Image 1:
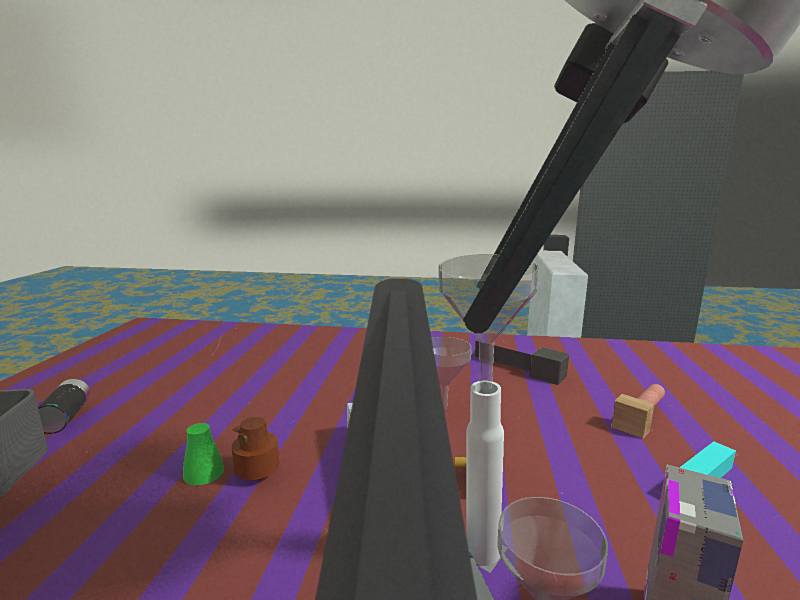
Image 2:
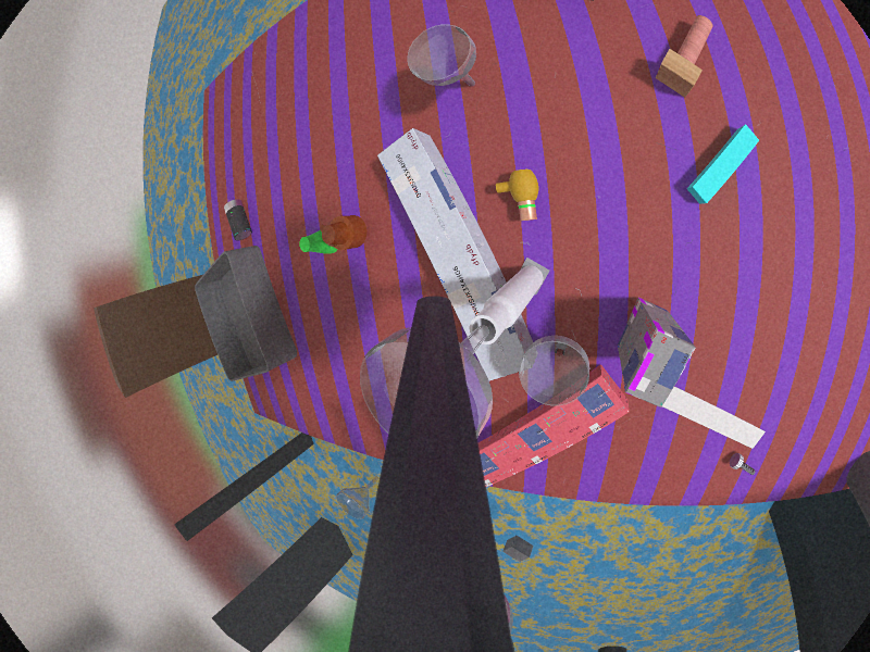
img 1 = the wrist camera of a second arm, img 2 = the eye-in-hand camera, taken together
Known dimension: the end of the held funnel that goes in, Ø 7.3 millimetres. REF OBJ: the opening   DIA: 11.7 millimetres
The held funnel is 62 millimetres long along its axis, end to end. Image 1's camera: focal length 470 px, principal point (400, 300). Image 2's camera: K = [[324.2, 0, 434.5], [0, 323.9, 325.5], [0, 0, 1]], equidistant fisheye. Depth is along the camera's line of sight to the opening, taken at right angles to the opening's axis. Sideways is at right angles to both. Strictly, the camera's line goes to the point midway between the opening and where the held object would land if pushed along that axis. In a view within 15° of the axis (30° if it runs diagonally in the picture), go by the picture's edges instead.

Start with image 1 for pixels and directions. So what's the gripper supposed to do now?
It's lined up and straight, so guide it straight in.
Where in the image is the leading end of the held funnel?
(485, 386)
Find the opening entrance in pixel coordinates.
(485, 388)
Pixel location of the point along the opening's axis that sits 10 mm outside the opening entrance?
(486, 369)
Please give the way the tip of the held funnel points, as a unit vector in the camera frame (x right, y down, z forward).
[0.05, 0.94, 0.33]
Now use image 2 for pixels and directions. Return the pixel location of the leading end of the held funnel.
(483, 330)
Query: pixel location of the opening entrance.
(483, 330)
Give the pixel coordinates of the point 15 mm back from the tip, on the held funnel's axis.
(471, 343)
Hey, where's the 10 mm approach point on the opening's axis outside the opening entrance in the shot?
(476, 338)
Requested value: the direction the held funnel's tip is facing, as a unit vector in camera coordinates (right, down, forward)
[0.47, -0.36, 0.81]
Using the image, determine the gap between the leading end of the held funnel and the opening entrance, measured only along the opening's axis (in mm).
0.7
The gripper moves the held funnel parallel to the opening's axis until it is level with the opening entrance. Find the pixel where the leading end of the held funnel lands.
(483, 330)
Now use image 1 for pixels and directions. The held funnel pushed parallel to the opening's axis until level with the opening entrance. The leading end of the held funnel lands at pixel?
(485, 388)
